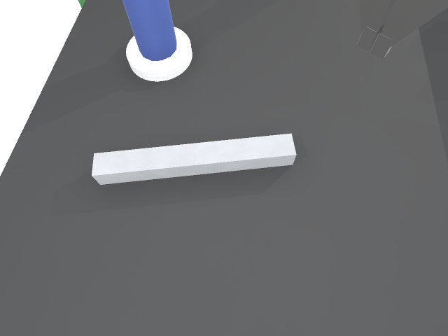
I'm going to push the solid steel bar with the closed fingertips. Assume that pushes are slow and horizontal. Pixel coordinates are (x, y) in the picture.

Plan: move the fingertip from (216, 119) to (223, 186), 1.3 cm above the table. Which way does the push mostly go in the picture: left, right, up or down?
down

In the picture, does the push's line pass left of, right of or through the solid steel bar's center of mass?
Right of it

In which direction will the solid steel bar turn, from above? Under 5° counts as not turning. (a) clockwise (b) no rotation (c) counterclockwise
a
